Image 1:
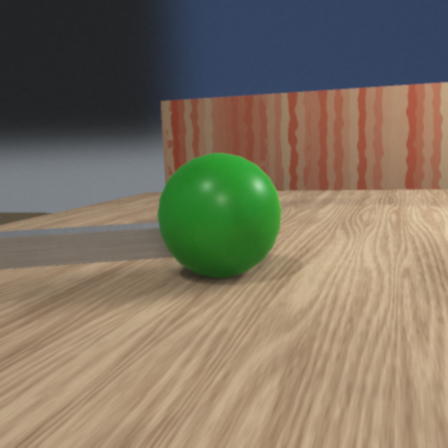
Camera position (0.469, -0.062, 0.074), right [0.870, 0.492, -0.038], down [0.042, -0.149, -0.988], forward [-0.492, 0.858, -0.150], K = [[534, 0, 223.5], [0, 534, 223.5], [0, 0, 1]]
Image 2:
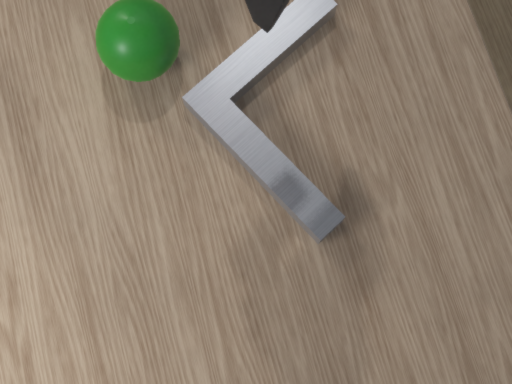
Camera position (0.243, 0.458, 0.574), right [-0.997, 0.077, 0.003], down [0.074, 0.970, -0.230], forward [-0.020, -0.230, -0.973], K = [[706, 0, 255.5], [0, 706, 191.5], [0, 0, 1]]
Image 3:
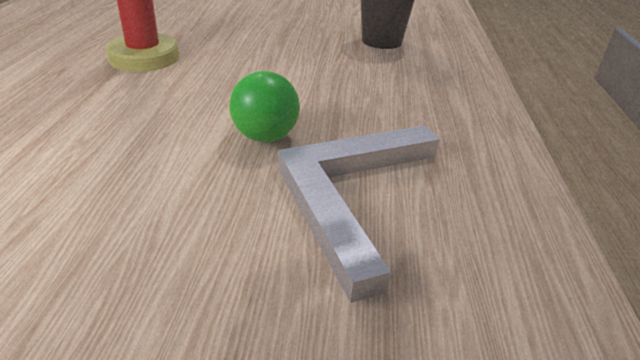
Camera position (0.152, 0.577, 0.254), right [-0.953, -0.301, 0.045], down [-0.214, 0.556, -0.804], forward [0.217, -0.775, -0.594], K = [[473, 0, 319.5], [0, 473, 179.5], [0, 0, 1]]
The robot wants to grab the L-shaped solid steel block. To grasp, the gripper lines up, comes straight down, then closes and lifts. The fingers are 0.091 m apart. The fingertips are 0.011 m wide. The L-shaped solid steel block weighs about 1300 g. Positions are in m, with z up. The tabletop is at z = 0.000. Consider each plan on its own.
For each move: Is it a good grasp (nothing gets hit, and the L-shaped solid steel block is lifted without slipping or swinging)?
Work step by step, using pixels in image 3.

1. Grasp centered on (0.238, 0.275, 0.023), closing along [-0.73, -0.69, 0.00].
Open fingertips: (266, 192) and (365, 167)
Their height above the table: 0.023 m
Way in: clear.
Between the pads: nothing. They close 0.002 m short of it.
Answer: No

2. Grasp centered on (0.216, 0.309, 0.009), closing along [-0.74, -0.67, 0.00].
Open fingertips: (275, 238) and (381, 209)
Their height above the table: 0.009 m
Way in: clear.
The fingers overlap it by 0.011 m from their tips.
Width at the pads: 0.028 m
Once gripped, the pads press on it head-on.
Weight: about 1300 g
Center of mass: (348, 182), 0.056 m horizontally from the middle of where it's gripped
That's more twist than the pads can resist.
Answer: No
